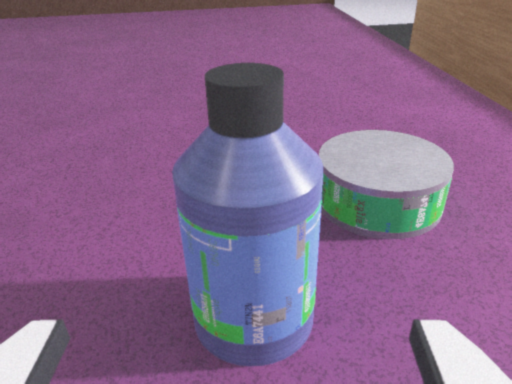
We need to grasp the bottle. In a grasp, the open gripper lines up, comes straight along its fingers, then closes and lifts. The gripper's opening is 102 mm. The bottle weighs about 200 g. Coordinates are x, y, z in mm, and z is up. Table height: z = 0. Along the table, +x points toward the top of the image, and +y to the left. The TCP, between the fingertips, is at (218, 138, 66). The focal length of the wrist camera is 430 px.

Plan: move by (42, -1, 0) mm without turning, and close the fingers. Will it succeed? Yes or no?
No

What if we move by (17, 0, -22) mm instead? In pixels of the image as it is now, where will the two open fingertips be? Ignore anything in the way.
(100, 332) and (385, 332)
